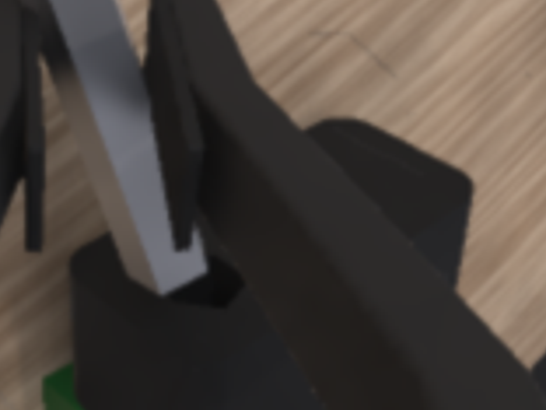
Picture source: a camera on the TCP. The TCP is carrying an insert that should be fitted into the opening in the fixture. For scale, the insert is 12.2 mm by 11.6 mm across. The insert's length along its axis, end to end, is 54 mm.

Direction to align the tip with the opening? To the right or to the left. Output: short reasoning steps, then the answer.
Tip at (170, 266), opening at (205, 282)
Gap along the axis ≈ 7.7 mm
Pushed straight in, it lands at (170, 306)
Its miss has a component of 34.5 px to the left
Scale that way ≈ 6.5 px/mm
Offset = 34.5 / 6.5 = 5.3 mm
Answer: right
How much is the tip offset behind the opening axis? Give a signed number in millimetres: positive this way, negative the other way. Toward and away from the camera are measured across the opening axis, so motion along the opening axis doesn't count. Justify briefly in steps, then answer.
Tip at (170, 266), opening at (205, 282)
Gap along the axis ≈ 7.7 mm
Pushed straight in, it lands at (170, 306)
Its miss has a component of 24.6 px toward the viewer
Scale that way ≈ 4.16 px/mm
Offset = 24.6 / 4.16 = 5.9 mm
Answer: -5.9
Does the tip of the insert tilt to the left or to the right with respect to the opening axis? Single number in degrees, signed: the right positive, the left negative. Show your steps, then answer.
Tip at (170, 266)
30 mm back along its center line: (113, 108)
If it were straight, that would be at (171, 91)
The difference has a component of 57.3 px to the left
At about 7.44 px/mm, that's 57.3 / 7.44 = 7.7 mm
Its rear end leans asin(7.7 / 30) = 15° that way, so its tip points to the right
Answer: 15
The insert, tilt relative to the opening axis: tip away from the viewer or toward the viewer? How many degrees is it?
6 degrees away
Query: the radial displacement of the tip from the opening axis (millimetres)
8.0
